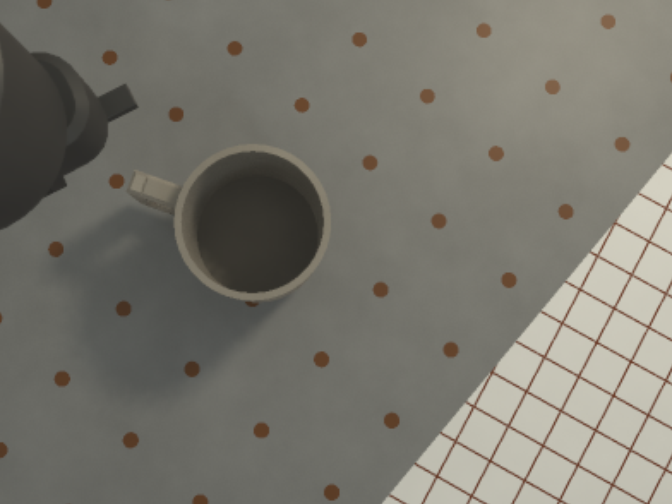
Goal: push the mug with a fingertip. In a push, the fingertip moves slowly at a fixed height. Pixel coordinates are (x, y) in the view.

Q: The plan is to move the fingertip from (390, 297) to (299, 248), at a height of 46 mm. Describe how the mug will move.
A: It slides along with almost no turn.
